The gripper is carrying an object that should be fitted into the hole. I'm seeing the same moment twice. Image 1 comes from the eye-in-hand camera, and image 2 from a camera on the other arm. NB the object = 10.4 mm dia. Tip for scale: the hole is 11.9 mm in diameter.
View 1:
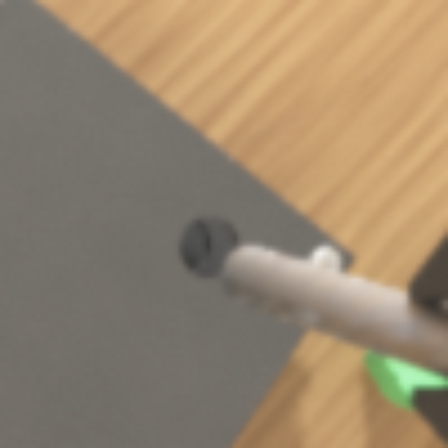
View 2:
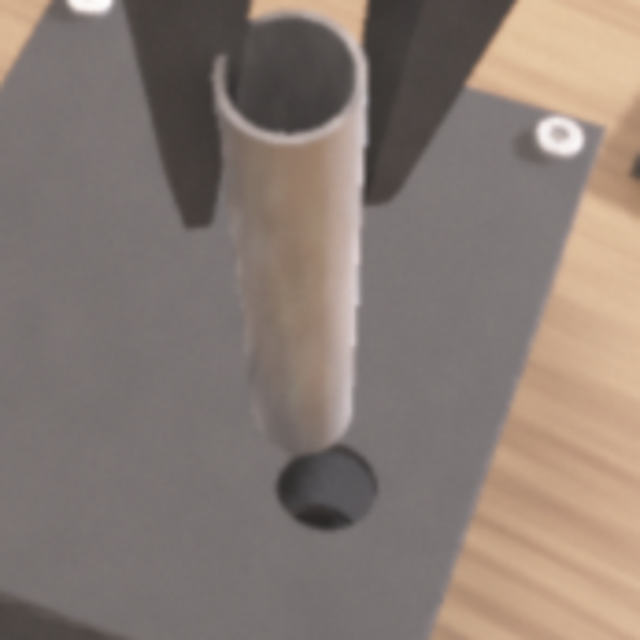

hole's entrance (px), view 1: (209, 247)
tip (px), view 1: (247, 274)
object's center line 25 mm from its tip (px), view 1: (326, 301)
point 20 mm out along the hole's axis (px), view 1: (247, 251)
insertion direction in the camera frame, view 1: [-0.47, -0.09, 0.88]
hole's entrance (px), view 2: (326, 485)
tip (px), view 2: (302, 407)
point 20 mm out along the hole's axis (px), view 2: (340, 399)
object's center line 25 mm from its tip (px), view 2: (299, 324)
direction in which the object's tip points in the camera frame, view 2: [0.09, 0.33, 0.94]
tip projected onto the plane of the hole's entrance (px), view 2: (291, 493)
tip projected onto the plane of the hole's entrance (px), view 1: (210, 269)
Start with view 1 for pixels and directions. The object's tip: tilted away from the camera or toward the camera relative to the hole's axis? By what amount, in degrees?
11° toward
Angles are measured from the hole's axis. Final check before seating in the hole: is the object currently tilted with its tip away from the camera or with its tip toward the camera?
It is tilted with its tip 11° toward the camera.
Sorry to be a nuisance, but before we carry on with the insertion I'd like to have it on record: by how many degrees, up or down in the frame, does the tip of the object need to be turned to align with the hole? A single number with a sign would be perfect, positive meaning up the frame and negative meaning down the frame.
-6°
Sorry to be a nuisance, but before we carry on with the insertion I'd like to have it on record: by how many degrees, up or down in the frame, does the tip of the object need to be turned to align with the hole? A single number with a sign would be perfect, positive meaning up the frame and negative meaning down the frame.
-6°
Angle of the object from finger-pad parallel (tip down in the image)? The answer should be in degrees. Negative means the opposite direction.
-14
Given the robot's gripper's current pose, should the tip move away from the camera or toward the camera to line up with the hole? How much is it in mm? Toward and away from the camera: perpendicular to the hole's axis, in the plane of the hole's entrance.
0.5 mm toward
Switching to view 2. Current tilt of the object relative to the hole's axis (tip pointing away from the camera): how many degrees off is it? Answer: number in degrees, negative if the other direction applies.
12
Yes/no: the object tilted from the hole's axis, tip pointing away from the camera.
yes
